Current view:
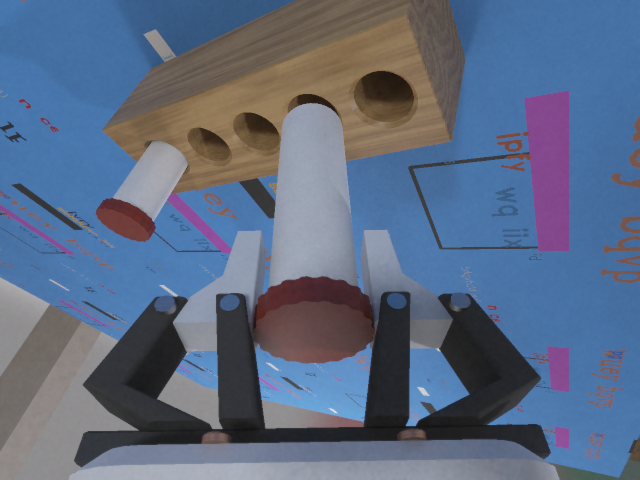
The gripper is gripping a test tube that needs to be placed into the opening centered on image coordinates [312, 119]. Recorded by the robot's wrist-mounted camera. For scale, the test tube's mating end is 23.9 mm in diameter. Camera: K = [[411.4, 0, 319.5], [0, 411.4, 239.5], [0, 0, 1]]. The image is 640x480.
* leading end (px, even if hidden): (312, 129)
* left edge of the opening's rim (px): (287, 107)
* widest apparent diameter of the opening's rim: 55 px
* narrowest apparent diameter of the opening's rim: 40 px
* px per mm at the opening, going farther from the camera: 1.6
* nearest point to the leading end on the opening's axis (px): (297, 154)
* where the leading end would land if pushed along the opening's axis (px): (327, 93)
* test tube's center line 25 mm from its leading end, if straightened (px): (292, 176)
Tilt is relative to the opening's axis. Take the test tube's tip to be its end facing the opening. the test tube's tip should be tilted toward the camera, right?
yes
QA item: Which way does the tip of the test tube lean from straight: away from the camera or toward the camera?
The tip leans 16.0° away from the camera.
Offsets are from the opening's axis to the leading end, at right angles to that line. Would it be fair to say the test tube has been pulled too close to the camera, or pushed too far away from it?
pulled
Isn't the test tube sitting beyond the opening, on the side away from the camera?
No
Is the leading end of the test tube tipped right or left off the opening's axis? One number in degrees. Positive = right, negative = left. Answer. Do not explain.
-12.4
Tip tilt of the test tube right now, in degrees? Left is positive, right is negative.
+12.4°
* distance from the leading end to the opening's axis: 17.2 mm
